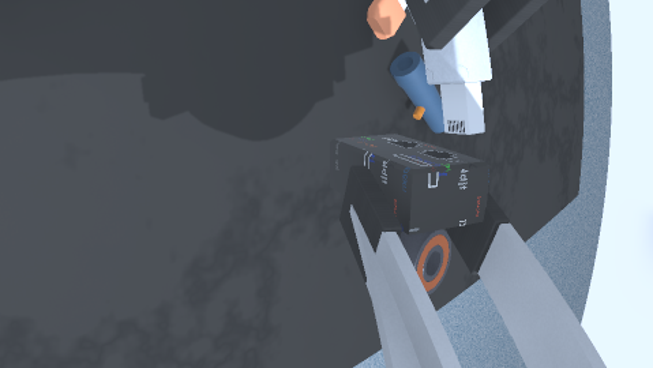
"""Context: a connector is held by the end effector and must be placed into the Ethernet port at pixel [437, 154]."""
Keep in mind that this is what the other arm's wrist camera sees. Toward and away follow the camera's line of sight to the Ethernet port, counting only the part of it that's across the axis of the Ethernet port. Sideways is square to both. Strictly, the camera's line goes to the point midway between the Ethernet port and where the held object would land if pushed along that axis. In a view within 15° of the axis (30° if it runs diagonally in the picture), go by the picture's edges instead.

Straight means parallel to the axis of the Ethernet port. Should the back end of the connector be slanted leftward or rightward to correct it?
It should be slanted rightward.
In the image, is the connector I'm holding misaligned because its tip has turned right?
Yes
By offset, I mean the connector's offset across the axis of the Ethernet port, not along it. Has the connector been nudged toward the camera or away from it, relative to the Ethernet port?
Toward it
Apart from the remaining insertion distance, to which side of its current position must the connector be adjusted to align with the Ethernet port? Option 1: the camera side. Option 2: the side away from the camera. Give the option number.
2
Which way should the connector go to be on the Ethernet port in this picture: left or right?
left
